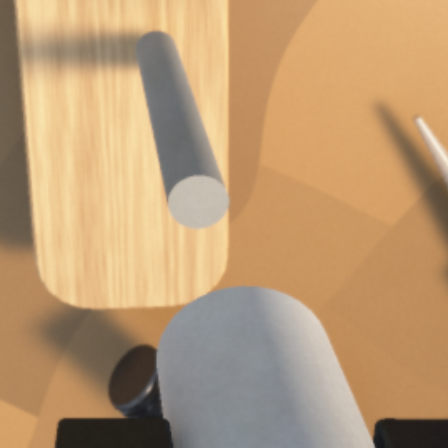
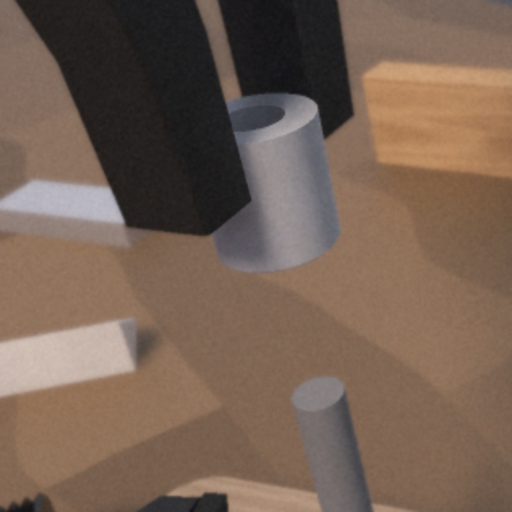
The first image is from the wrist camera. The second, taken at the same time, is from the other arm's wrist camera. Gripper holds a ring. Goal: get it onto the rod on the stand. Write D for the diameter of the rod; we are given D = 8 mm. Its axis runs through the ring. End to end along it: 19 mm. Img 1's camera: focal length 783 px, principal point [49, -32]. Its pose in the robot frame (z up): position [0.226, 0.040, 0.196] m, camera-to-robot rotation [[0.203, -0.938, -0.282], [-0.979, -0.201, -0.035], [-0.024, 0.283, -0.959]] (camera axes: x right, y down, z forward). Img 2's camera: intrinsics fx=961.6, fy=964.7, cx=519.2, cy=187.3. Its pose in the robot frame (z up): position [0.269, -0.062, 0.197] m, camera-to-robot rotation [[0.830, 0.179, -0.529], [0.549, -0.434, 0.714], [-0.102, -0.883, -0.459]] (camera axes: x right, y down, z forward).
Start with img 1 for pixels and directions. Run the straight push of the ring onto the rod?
Yes. It's lined up and straight, so guide it straight on.
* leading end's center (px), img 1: [242, 357]
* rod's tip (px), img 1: [198, 202]
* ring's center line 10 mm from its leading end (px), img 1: [265, 443]
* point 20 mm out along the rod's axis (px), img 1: [228, 309]
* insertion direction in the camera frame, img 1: [0.02, -0.28, 0.96]
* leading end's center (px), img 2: [279, 241]
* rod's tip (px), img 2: [318, 393]
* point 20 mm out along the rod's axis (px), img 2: [290, 282]
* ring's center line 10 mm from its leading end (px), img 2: [265, 176]
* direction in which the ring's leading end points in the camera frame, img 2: [0.08, 0.89, 0.46]
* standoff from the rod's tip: 26.8 mm
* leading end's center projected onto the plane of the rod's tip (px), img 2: [317, 393]
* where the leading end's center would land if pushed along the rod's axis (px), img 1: [198, 202]

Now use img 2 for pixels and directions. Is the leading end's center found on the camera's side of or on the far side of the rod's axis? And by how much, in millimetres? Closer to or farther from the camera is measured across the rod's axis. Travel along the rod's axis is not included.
0.0 mm
